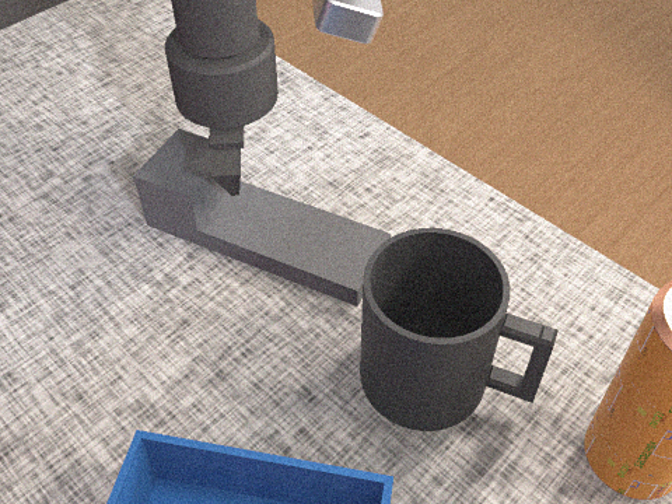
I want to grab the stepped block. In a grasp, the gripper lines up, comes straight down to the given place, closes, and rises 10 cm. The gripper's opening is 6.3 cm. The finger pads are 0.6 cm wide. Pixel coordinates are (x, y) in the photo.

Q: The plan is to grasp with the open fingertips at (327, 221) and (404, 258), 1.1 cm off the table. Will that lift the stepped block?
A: No.
